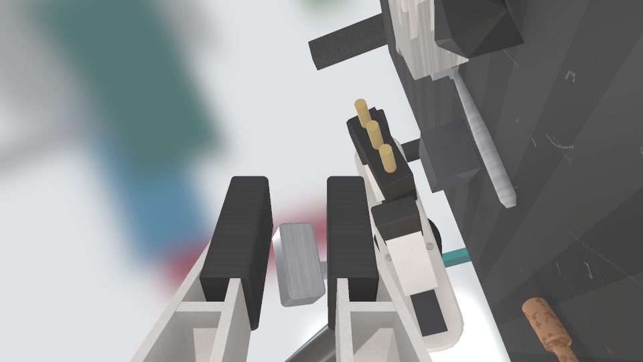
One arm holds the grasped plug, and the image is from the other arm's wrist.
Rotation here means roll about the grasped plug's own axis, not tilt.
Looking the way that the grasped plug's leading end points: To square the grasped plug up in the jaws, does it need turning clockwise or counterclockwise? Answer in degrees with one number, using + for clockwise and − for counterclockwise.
-9
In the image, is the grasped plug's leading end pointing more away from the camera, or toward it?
toward
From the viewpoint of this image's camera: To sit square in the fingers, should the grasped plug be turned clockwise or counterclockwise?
clockwise
